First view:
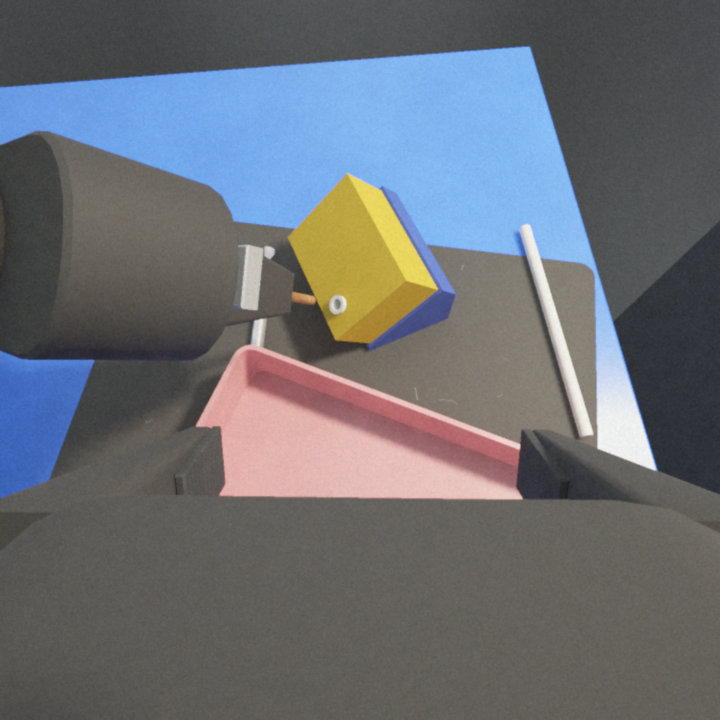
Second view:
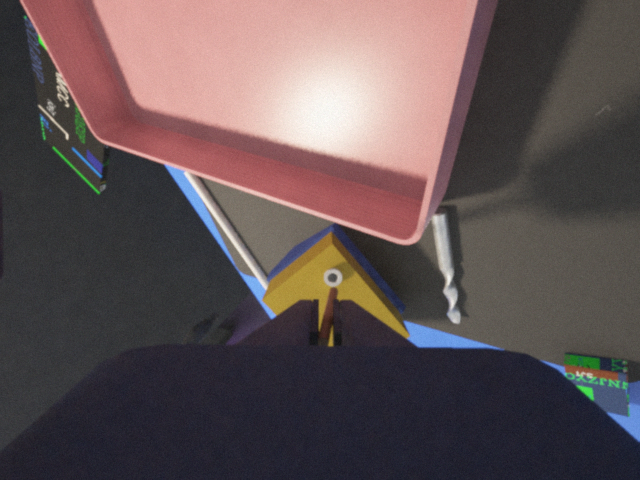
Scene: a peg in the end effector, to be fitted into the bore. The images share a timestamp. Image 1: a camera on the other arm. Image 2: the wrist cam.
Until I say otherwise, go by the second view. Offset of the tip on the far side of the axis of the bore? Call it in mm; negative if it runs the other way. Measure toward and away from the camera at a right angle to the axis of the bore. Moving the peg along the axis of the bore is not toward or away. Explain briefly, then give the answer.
The second view: tip at [333, 291], bore at [333, 277]
The first view: tip at [311, 300], bore at [336, 304]
Let g be the gap along the axis, d the offset away from the second view's camera, and s the offset to the right in the second view
s ≈ 0.0 mm
In the second view it looks 6.6 mm out along the axis: 0.35 g + 0.94 d = 6.6
In the first view it looks 12.5 mm out along the axis: 0.66 g + 0.09 d + 0.75 s = 12.5
Solving: g = 18.9 mm, d = 0.0 mm
=> 0.0

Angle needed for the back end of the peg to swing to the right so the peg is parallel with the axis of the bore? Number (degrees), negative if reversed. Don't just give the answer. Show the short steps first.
Tip at [333, 291]
30 mm back along its center line: [327, 320]
If it were straight, that would be at [335, 320]
The difference has a component of 7.8 px to the left
At about 2.45 px/mm, that's 7.8 / 2.45 = 3.2 mm
Its back end leans asin(3.2 / 30) = 6° that way, so its tip points to the right
=> 6

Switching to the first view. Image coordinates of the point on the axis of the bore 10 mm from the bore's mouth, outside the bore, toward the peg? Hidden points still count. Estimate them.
[323, 302]

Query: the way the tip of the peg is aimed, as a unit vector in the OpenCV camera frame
[0.52, 0.02, 0.85]

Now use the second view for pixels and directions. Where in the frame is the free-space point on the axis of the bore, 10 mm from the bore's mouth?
[333, 284]

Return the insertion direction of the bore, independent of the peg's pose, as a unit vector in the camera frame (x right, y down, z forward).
[0.02, -0.28, 0.96]

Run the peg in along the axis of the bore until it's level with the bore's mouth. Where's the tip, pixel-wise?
[333, 277]

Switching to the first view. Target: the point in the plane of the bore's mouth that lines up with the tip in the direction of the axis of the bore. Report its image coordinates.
[336, 304]
